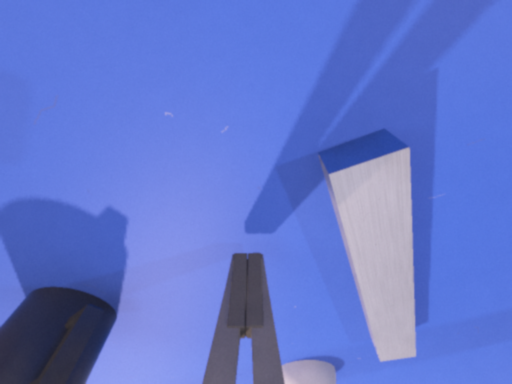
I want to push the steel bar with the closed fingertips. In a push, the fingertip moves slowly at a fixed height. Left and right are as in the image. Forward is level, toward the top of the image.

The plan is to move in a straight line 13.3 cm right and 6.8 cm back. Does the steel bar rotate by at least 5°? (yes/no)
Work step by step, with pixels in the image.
The push goes from [247, 258] to [419, 314].
In the image, it goes mostly right.
The center of mass is at [381, 285].
The push's line passes below the center of mass.
Pushing right, below the center of mass, turns it counterclockwise.
Answer: yes

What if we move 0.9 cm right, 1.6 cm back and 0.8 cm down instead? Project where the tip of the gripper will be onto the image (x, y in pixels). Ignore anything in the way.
[261, 264]
